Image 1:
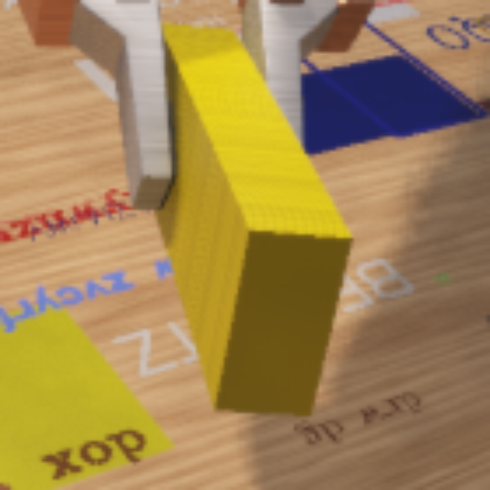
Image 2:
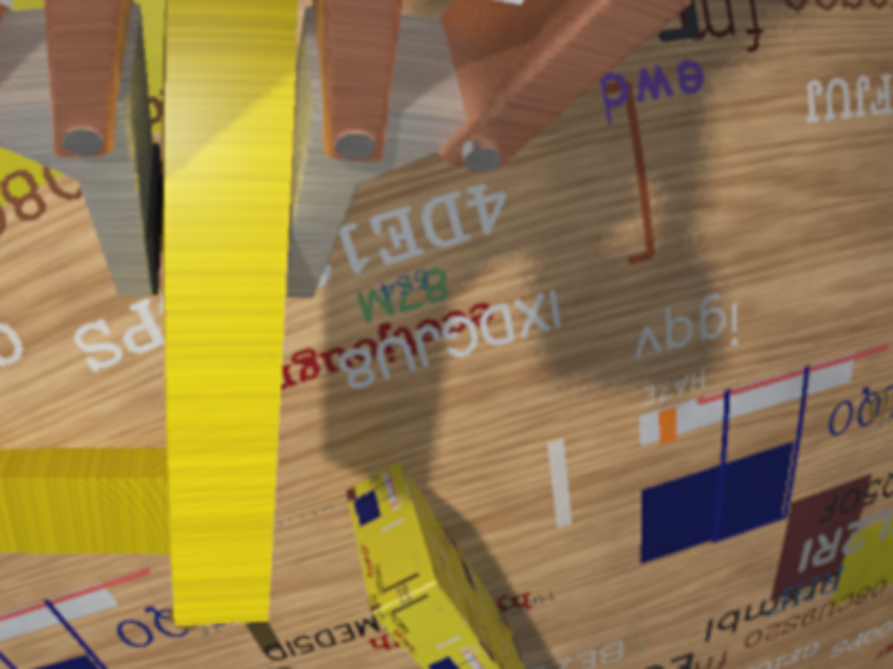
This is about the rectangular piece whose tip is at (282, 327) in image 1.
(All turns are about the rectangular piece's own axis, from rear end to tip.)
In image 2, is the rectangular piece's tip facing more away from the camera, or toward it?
Away
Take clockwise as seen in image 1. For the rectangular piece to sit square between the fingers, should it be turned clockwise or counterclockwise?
Counterclockwise
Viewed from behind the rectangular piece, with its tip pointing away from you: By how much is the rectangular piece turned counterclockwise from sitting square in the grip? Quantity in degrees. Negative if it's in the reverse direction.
5
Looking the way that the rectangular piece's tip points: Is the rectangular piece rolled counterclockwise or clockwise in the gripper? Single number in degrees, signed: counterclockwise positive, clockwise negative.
5
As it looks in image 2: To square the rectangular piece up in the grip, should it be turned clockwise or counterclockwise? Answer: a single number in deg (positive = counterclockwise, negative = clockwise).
-5
